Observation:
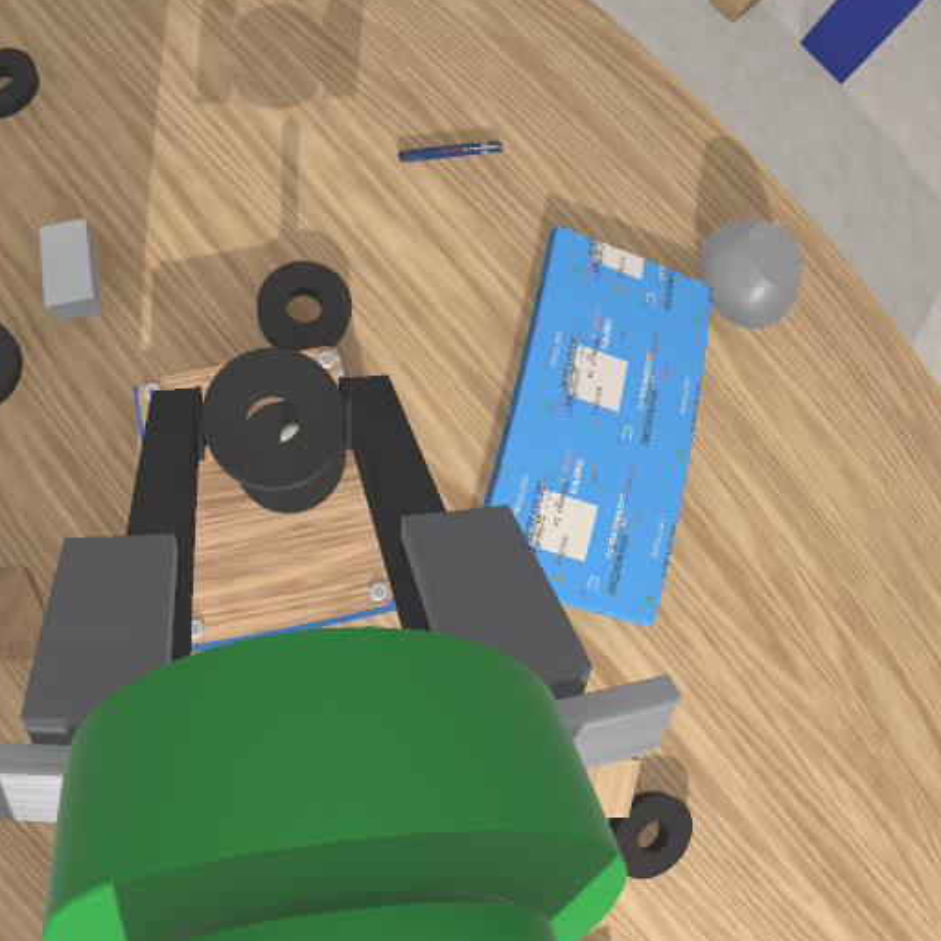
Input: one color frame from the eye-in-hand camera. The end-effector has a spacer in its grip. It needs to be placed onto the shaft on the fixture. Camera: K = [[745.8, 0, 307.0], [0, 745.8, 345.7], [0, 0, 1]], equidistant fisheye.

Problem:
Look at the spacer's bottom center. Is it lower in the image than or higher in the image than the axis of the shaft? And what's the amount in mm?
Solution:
1 mm higher
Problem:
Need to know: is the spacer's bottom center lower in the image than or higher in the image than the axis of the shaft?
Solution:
Higher
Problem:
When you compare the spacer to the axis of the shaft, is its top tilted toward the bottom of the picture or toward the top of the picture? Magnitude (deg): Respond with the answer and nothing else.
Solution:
0°
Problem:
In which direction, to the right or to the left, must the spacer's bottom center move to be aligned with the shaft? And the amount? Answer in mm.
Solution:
6 mm right
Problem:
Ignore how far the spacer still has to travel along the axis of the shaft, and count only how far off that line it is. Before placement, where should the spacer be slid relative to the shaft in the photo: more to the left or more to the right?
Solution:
It should be slid more to the right.
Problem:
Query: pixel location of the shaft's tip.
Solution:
(293, 434)
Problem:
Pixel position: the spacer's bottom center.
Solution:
(273, 423)
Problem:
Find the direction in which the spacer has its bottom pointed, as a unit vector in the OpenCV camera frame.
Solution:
[-0.05, 0.31, 0.95]
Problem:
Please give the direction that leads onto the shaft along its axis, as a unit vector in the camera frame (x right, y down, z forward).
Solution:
[-0.05, 0.31, 0.95]
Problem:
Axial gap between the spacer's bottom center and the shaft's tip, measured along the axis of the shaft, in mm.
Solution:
Can't tell exactly when looking along the axis: probably 7 to 30 mm. A side view would help.
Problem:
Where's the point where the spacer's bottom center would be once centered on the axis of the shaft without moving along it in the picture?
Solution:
(294, 427)
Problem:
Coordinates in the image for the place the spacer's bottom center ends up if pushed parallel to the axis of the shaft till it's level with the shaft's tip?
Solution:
(272, 430)
